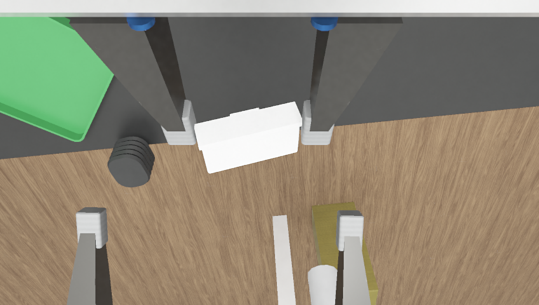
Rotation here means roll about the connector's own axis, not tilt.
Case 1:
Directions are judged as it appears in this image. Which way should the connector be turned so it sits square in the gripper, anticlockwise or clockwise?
Clockwise
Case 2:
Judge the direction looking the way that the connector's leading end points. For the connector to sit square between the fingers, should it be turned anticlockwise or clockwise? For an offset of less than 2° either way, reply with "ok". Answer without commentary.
Clockwise
